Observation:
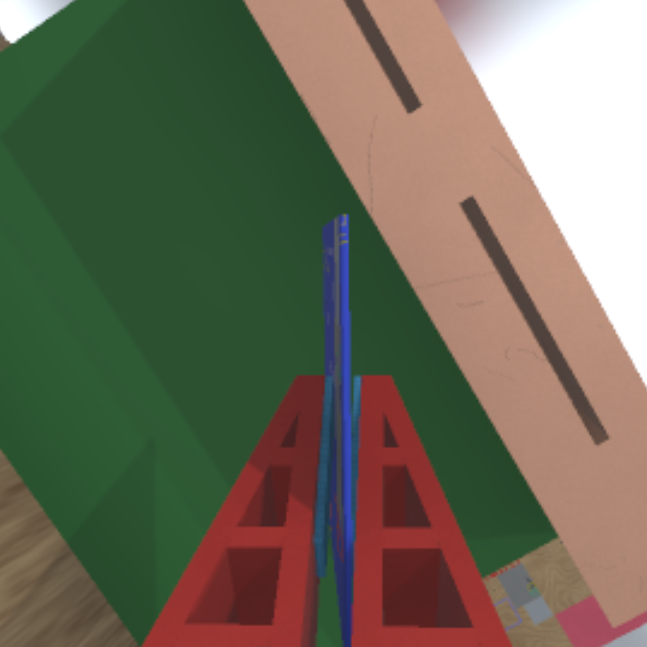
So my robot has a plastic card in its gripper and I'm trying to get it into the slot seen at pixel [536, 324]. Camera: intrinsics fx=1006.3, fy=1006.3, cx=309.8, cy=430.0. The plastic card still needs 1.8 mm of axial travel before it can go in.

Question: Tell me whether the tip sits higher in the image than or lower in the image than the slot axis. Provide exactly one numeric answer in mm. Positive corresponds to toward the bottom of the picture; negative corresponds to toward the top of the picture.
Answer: 8
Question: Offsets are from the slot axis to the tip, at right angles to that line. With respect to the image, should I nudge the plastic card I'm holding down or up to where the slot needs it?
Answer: up
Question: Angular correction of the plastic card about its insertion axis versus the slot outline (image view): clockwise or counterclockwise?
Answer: counterclockwise
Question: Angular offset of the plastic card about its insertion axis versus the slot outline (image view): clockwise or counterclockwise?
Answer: clockwise
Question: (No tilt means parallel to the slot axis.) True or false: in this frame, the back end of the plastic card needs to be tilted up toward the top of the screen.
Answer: False
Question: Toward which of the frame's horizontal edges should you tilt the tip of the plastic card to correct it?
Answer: Toward the top edge
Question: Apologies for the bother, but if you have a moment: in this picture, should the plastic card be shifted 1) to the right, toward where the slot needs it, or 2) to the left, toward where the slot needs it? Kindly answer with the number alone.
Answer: 1
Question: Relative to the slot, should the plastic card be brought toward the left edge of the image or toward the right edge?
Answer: It should be brought toward the right edge.
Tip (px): [327, 365]
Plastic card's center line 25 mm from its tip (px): [330, 383]
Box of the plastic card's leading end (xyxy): [322, 234, 331, 491]
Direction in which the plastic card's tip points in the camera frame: [-0.01, -0.18, 0.98]
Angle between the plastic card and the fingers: 33.2°
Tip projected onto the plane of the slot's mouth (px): [327, 364]
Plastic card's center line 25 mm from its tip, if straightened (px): [324, 391]
